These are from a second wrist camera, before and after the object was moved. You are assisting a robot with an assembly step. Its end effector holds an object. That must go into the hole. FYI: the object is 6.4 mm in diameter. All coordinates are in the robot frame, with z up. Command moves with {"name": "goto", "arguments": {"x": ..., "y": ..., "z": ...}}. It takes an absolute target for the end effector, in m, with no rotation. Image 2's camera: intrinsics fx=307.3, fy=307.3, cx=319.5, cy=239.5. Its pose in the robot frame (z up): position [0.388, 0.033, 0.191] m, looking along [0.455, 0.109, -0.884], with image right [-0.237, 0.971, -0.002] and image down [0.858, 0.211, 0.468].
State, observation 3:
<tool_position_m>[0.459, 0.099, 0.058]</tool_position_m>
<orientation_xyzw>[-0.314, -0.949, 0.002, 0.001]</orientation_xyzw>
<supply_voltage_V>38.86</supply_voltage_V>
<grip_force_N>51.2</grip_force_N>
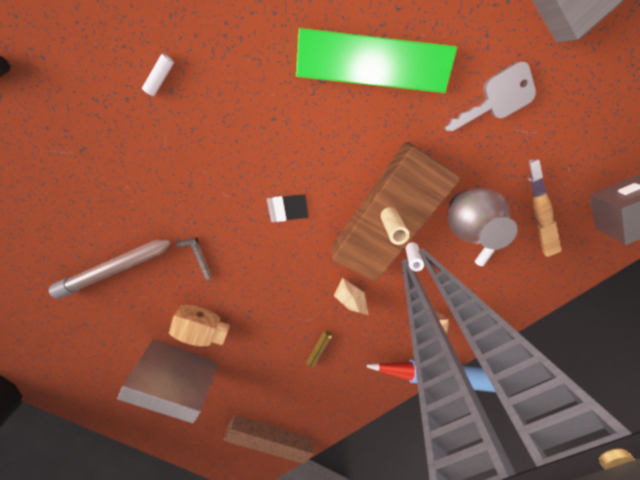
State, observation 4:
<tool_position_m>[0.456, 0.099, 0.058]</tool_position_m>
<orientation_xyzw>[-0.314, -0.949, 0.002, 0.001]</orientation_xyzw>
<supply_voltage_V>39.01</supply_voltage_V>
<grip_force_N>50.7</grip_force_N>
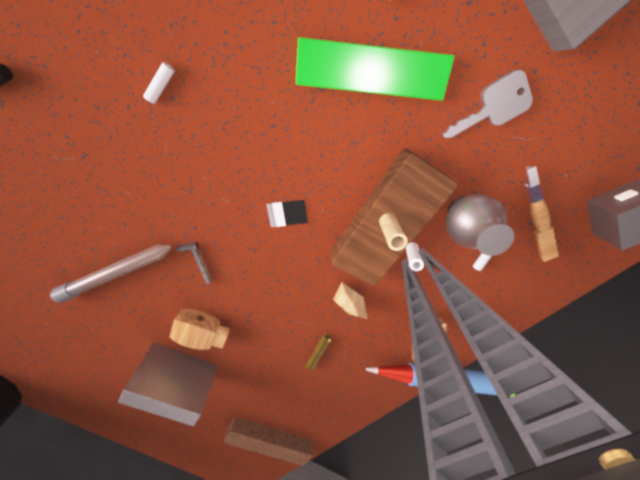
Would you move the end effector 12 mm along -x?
{"name": "goto", "arguments": {"x": 0.444, "y": 0.099, "z": 0.058}}
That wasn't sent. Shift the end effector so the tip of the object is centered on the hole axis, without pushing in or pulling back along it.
{"name": "goto", "arguments": {"x": 0.455, "y": 0.091, "z": 0.058}}
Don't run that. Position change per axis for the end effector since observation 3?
[-0.003, 0.000, 0.000]
